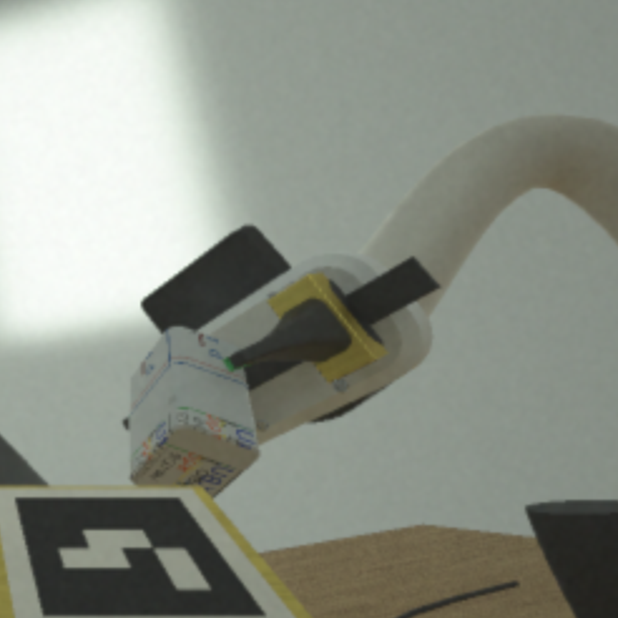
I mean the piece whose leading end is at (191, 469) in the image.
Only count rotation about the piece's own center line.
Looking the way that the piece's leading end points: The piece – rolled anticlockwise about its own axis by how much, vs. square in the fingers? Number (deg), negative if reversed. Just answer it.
-19

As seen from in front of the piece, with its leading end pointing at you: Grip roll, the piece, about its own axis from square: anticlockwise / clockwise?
Anticlockwise

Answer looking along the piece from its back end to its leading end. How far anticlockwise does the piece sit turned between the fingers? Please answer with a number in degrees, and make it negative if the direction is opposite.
-19

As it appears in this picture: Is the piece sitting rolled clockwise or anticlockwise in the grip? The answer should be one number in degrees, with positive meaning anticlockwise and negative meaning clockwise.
+19
